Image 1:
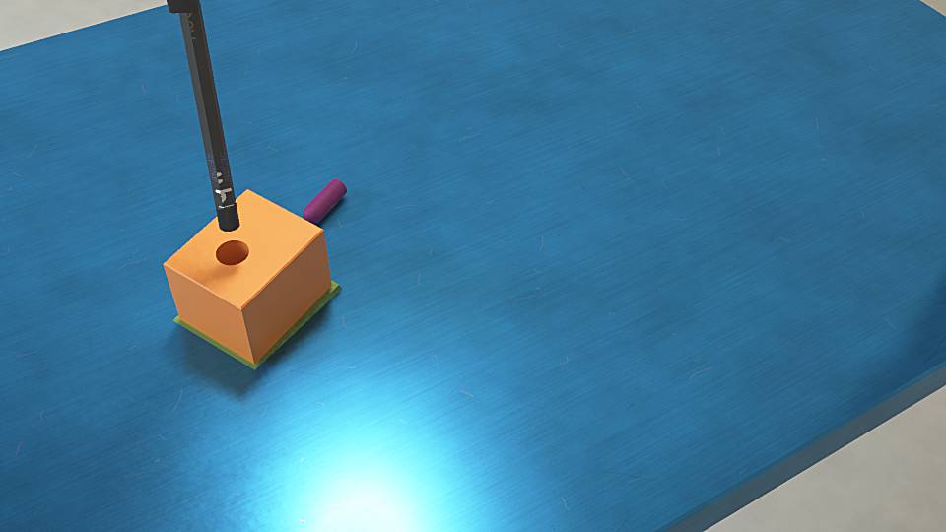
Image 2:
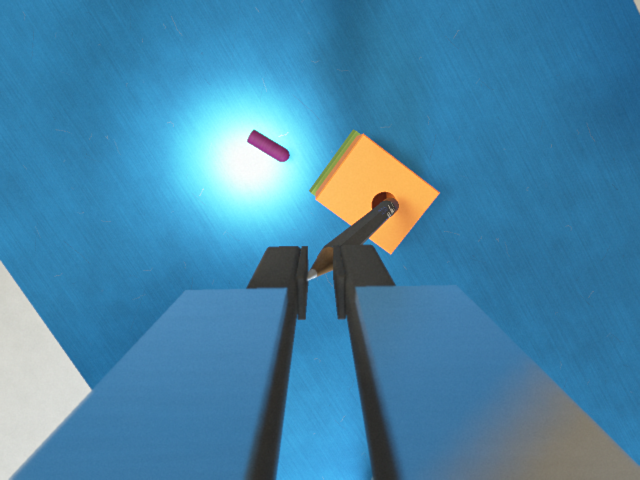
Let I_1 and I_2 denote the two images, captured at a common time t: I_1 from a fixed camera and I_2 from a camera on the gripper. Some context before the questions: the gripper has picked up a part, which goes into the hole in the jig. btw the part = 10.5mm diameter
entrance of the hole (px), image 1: x=232, y=252
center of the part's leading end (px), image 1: x=230, y=227
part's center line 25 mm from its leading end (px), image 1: x=221, y=182
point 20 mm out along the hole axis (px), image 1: x=226, y=226
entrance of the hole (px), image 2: x=384, y=204
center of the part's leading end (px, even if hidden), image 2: x=390, y=205
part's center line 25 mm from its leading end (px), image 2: x=382, y=213
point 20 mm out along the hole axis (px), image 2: x=389, y=208
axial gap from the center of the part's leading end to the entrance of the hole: 19.9 mm
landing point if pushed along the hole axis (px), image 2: x=385, y=201
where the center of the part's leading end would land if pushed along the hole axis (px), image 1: x=236, y=254
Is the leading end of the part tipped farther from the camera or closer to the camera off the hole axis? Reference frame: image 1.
closer
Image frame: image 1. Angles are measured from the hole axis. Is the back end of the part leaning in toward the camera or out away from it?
away
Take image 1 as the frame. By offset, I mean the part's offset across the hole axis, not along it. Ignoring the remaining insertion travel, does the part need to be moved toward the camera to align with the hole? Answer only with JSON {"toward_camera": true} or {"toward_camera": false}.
{"toward_camera": false}
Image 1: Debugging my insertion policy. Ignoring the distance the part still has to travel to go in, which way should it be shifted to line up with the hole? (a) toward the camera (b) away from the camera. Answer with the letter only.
b
